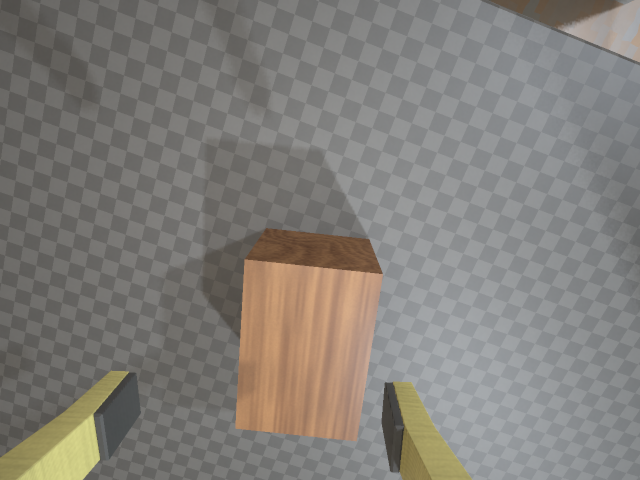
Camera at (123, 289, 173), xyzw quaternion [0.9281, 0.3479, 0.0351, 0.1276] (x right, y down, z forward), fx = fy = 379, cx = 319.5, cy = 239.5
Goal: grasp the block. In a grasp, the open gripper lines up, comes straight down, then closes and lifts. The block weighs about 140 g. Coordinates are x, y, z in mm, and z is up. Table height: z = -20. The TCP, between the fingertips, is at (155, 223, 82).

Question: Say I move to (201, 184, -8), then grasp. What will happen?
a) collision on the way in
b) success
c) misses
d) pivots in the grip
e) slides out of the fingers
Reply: b
